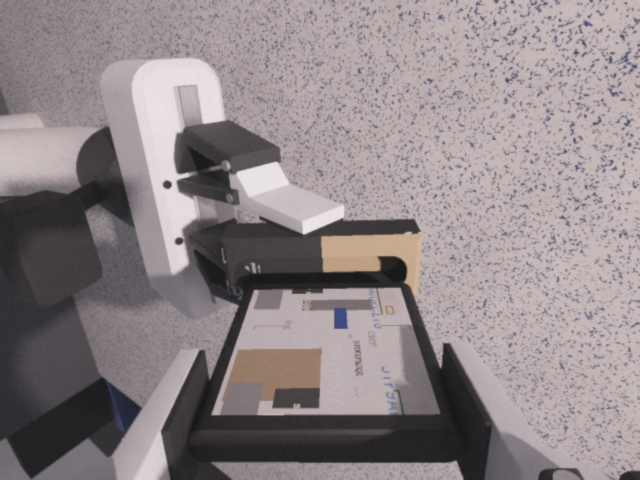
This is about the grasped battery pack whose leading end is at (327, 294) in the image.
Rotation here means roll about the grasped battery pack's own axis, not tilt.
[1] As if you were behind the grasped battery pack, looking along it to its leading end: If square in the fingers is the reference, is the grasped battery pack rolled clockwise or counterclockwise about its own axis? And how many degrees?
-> 0 degrees
